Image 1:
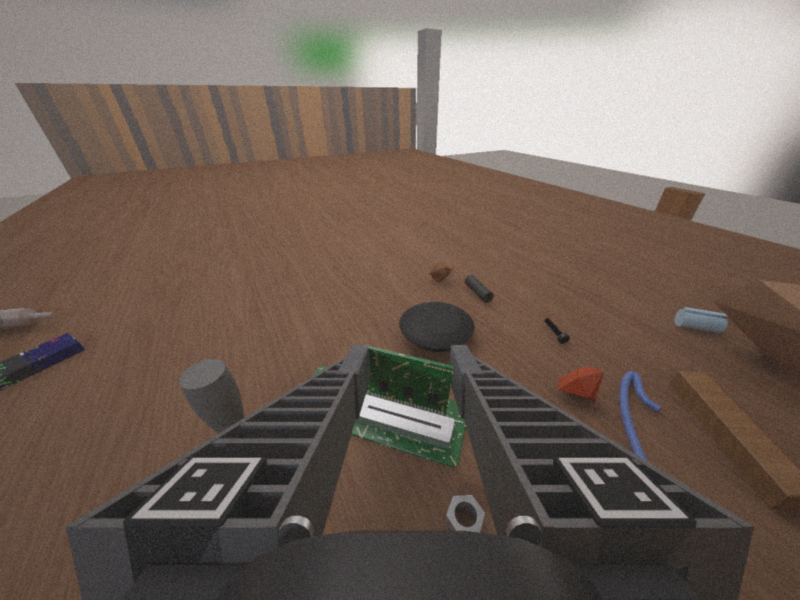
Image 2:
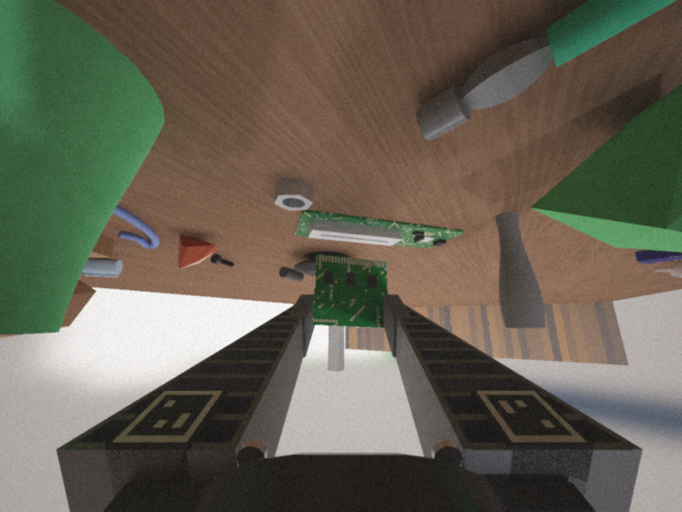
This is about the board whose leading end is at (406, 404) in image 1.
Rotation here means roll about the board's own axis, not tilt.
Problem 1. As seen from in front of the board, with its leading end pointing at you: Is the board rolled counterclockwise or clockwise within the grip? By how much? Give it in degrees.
16.1 deg counterclockwise
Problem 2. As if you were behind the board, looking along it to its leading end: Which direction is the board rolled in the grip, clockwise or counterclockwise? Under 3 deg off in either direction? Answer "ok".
Clockwise
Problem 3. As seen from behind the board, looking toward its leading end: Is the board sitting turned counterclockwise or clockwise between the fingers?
Clockwise
